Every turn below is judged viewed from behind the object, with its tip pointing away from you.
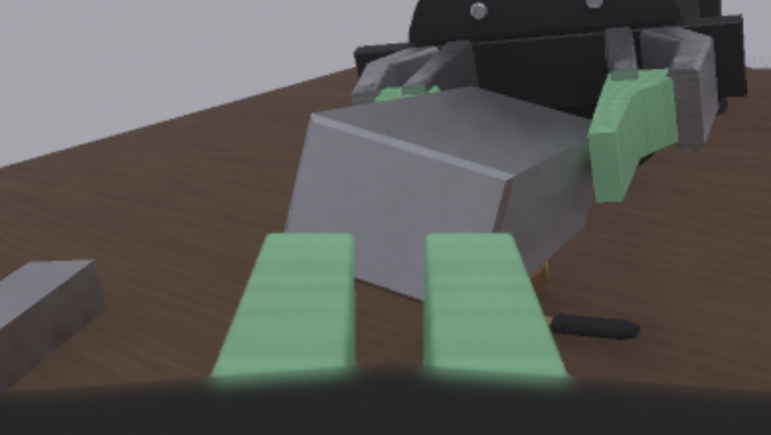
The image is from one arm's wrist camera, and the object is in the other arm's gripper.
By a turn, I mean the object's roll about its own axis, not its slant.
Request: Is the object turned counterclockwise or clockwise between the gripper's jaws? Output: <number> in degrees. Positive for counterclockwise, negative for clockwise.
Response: 19.1
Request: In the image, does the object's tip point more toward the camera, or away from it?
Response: toward
